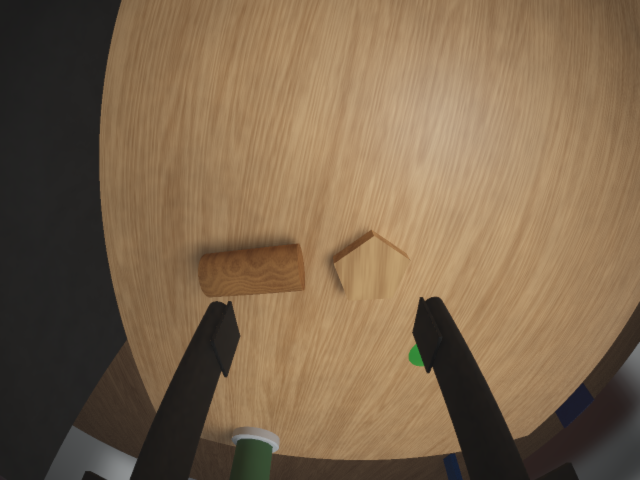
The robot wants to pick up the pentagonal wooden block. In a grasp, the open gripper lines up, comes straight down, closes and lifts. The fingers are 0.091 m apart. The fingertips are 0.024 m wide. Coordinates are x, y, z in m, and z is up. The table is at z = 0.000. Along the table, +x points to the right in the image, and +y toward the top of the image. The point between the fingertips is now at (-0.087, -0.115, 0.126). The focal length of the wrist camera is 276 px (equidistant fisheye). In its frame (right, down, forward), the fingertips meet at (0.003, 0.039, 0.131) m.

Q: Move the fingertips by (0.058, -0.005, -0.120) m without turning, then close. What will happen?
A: A finger catches its edge, and pushes it aside.

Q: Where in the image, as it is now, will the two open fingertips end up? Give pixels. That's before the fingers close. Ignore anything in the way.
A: (338, 234) and (435, 232)

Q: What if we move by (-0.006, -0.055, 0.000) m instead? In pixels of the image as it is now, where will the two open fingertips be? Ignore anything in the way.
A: (243, 382) and (387, 381)

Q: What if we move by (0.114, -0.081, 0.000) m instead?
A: (419, 400) and (519, 378)

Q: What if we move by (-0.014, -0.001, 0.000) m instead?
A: (211, 319) and (388, 318)

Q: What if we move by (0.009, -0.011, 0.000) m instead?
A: (256, 336) and (427, 330)

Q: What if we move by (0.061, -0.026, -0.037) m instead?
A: (347, 314) and (471, 304)

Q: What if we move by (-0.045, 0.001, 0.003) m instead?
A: (159, 313) and (327, 319)

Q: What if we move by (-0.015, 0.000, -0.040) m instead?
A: (229, 277) and (374, 275)

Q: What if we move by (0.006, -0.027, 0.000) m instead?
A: (254, 355) and (415, 350)
